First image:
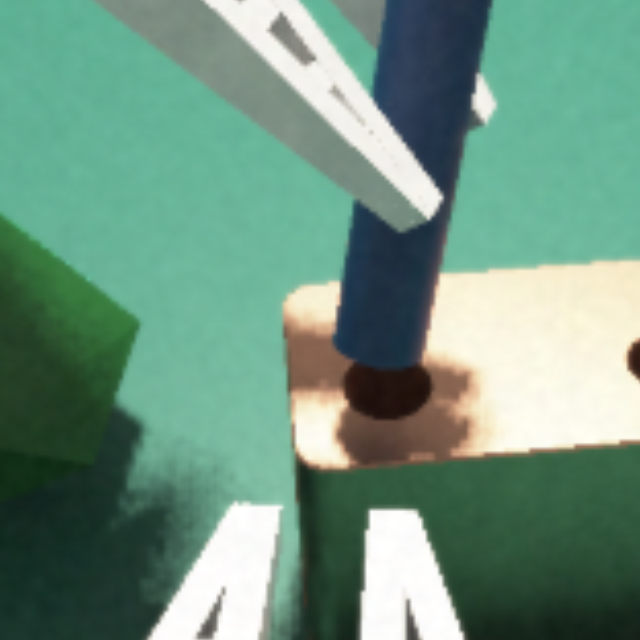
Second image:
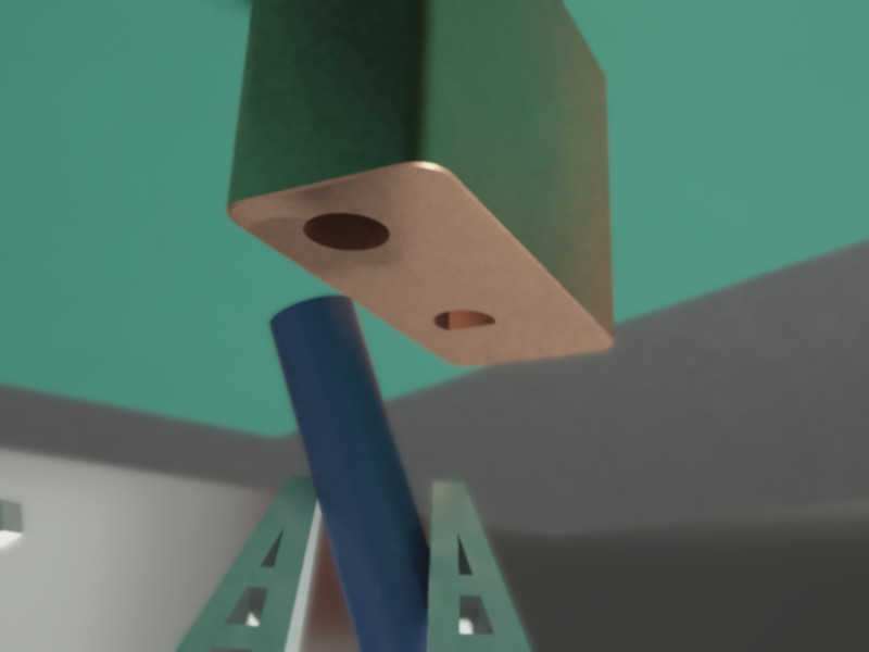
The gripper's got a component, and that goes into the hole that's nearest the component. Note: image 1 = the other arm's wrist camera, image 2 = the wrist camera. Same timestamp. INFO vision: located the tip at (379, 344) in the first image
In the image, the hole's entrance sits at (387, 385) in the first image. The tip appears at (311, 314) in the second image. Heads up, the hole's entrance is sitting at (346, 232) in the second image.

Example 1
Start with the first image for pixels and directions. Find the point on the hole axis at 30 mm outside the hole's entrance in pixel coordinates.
(386, 199)
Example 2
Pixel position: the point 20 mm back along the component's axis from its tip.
(406, 185)
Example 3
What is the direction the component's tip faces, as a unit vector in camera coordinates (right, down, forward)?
[-0.16, 0.88, 0.44]
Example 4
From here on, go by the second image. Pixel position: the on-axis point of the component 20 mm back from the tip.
(356, 468)
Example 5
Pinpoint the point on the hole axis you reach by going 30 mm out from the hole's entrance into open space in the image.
(329, 466)
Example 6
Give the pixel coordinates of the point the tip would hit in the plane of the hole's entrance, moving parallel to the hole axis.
(318, 232)
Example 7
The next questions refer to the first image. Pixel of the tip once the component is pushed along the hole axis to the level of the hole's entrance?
(379, 407)
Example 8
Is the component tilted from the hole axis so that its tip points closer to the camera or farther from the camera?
closer
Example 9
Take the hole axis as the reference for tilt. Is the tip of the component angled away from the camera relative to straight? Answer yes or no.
no
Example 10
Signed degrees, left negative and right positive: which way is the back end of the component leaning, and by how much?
+9°
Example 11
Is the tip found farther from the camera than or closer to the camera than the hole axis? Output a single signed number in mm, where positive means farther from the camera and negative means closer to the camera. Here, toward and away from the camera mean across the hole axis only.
-3
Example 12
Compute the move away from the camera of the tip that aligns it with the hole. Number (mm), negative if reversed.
3
